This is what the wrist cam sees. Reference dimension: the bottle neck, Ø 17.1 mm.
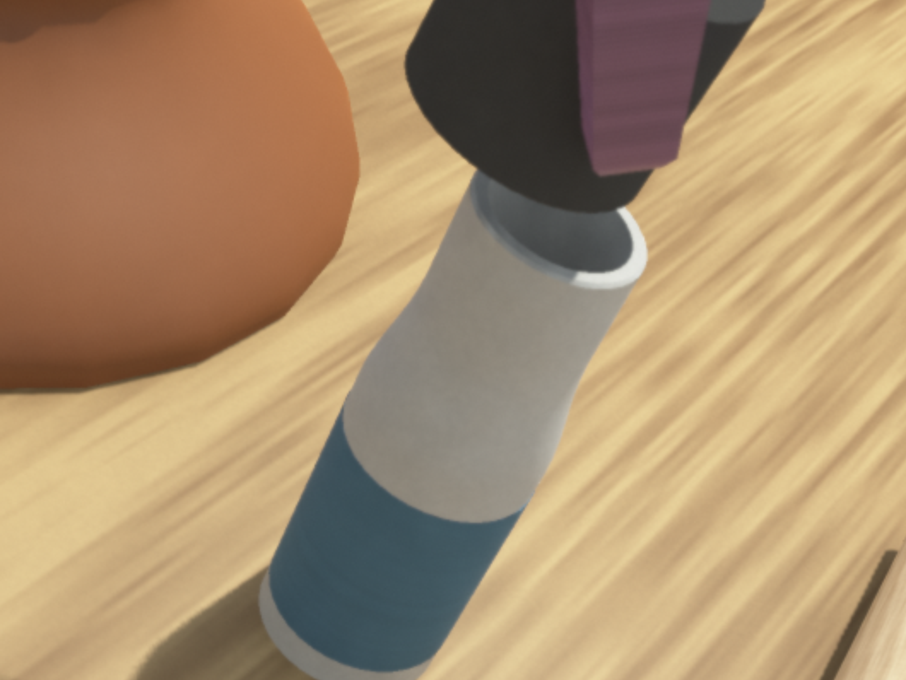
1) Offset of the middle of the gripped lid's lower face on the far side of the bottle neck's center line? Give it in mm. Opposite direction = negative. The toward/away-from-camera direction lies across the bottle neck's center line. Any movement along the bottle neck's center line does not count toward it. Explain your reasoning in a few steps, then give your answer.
Lower end at (525, 120), bottle neck at (561, 217)
Gap along the axis ≈ 7.9 mm
Pushed straight on, it lands at (489, 193)
Its miss has a component of 13.1 px closer to the camera
Scale that way ≈ 6.23 px/mm
Offset = 13.1 / 6.23 = 2.1 mm
Final answer: -2.1
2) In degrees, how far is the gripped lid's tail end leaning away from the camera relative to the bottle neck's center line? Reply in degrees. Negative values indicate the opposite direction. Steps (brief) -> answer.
Lower end at (525, 120)
10 mm back along its center line: (583, 22)
If it were straight, that would be at (574, 18)
The difference has a component of 1.4 px farther from the camera
At about 5.85 px/mm, that's 1.4 / 5.85 = 0.2 mm
Its tail end leans asin(0.2 / 10) = 1° that way, so its lower end points closer to the camera
Final answer: 1
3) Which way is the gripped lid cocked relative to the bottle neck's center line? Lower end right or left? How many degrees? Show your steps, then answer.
Lower end at (525, 120)
10 mm back along its center line: (583, 22)
If it were straight, that would be at (574, 18)
The difference has a component of 9.5 px right
At about 12.73 px/mm, that's 9.5 / 12.73 = 0.7 mm
Its tail end leans asin(0.7 / 10) = 4° that way, so its lower end points left
Final answer: Left, 4°
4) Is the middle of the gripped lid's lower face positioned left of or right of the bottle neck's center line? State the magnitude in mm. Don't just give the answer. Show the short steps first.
Lower end at (525, 120), bottle neck at (561, 217)
Gap along the axis ≈ 7.9 mm
Pushed straight on, it lands at (489, 193)
Its miss has a component of 75.1 px left
Scale that way ≈ 11.57 px/mm
Offset = 75.1 / 11.57 = 6.5 mm
Final answer: Left, 6.5 mm
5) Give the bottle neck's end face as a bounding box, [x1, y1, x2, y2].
[471, 153, 648, 285]
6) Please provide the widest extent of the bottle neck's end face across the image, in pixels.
195 px
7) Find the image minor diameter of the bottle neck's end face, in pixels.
104 px
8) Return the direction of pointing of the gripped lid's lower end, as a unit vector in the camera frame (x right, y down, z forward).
[-0.47, 0.58, 0.66]
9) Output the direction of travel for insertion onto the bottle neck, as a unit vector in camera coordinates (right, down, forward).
[-0.40, 0.60, 0.69]
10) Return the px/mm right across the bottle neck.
11.4
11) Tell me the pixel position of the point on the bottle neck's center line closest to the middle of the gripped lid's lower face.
(599, 146)
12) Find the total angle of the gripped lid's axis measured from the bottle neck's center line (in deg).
5°
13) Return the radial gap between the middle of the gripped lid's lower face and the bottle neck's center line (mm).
6.8 mm
